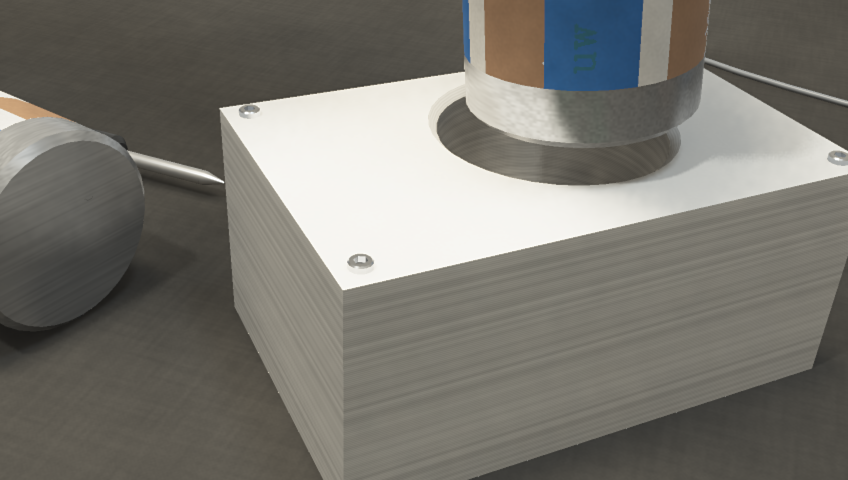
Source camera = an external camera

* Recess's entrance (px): (553, 124)
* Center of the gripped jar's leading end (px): (580, 102)
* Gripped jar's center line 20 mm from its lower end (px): (583, 14)
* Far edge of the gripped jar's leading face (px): (584, 64)
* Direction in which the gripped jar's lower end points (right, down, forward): [0.05, 0.86, 0.51]
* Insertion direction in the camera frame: [-0.04, 0.84, 0.53]
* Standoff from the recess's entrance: 8.1 mm
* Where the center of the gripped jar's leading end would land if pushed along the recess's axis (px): (576, 135)
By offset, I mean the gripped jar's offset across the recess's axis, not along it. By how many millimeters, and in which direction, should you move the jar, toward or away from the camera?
4.5 mm away from the camera
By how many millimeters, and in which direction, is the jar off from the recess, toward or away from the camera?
4.5 mm toward the camera
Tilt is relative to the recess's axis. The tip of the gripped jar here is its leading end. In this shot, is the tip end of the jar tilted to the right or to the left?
It's tilted to the right.
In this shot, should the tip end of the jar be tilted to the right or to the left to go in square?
It should be tilted to the left.
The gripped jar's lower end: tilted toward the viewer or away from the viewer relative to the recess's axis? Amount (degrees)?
Toward, 1°
